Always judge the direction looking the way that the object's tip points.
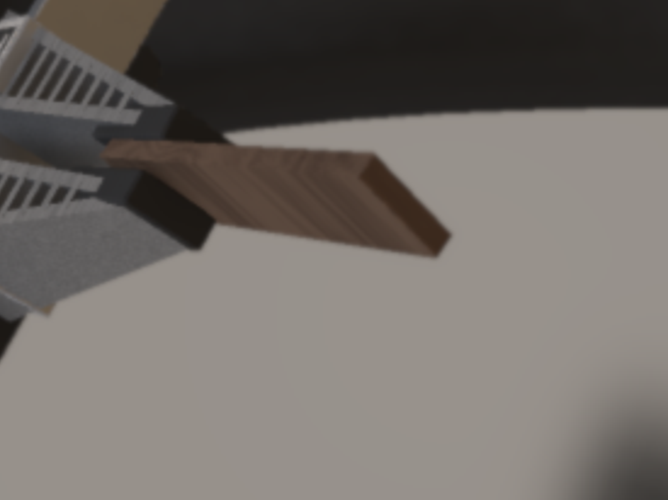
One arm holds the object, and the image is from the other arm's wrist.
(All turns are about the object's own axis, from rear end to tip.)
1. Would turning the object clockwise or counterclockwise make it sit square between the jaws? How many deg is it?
7.4 deg clockwise

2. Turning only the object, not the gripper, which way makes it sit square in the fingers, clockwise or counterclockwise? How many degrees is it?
7.4 deg clockwise
